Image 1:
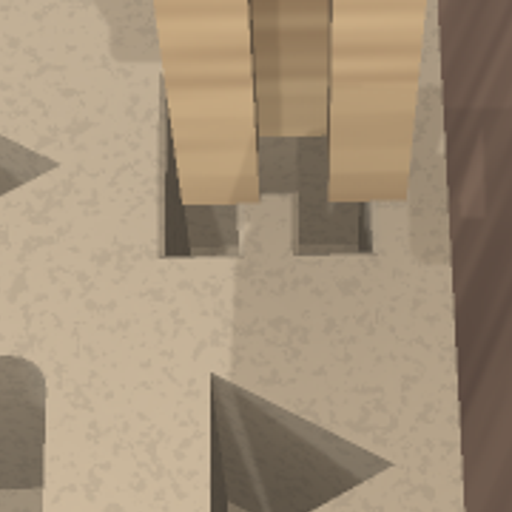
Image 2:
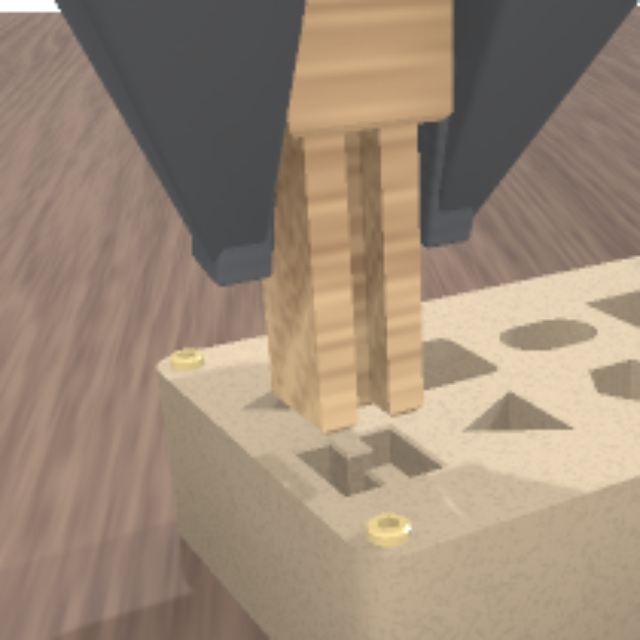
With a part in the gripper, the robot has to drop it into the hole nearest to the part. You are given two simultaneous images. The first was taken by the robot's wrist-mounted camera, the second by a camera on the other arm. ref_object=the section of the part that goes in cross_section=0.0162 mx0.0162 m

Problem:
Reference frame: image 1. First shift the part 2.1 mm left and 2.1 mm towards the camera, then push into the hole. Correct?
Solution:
Not yet. That move goes the wrong way. Move the part 2.1 mm left and 2.1 mm away from the camera. Then guide it straight in.
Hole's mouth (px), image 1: [267, 160]
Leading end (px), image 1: [292, 116]
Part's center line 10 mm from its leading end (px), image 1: [290, 24]
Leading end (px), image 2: [347, 406]
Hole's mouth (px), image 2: [369, 458]
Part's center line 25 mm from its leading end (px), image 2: [338, 239]
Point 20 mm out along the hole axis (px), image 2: [363, 332]
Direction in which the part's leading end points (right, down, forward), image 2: [-0.01, 0.88, 0.48]
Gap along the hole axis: 8.3 mm
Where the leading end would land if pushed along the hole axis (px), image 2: [350, 456]
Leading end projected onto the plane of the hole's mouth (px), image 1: [293, 182]
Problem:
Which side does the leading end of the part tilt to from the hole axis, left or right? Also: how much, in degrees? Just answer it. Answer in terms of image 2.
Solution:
0°
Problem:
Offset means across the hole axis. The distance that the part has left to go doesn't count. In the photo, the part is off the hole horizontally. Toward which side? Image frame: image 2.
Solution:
The left side
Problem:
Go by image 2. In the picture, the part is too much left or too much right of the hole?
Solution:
Too much left
